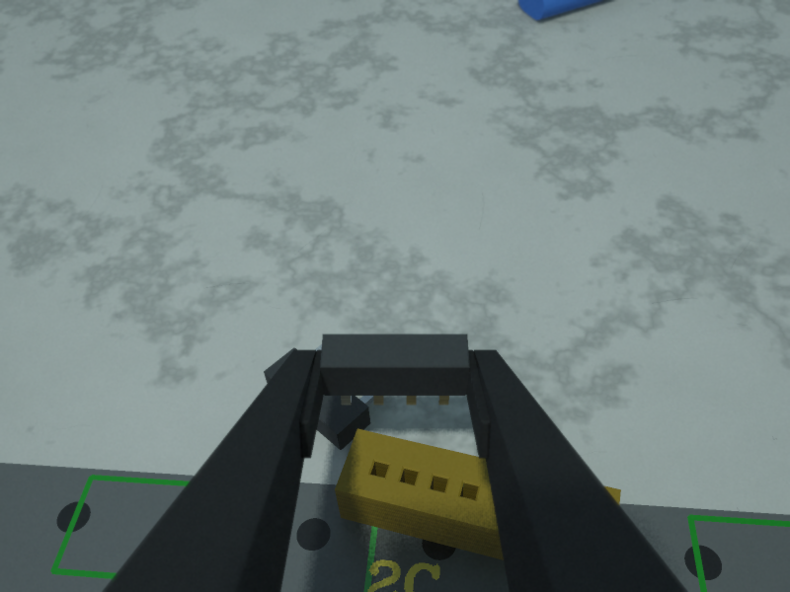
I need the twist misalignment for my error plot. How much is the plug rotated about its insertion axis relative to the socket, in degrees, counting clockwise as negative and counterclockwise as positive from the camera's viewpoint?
16°

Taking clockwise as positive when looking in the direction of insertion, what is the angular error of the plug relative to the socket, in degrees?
-16°

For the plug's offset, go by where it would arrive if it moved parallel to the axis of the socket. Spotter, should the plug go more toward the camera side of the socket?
Yes

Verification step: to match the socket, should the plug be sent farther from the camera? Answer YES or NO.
NO

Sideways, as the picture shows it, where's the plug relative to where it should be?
Too far left

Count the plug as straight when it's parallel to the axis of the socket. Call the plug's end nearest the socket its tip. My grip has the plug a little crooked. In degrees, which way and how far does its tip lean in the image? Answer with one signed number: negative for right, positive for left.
2°

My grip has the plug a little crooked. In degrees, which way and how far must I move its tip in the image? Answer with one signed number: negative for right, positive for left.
-2°

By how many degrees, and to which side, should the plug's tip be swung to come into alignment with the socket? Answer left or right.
2 degrees, right

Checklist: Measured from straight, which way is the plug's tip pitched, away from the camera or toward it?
The tip is pitched 4° away from the camera.

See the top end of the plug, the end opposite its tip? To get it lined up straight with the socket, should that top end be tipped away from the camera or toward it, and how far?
Away from the camera, 4 degrees.

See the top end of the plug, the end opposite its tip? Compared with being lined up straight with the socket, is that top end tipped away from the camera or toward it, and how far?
Toward the camera, 4 degrees.
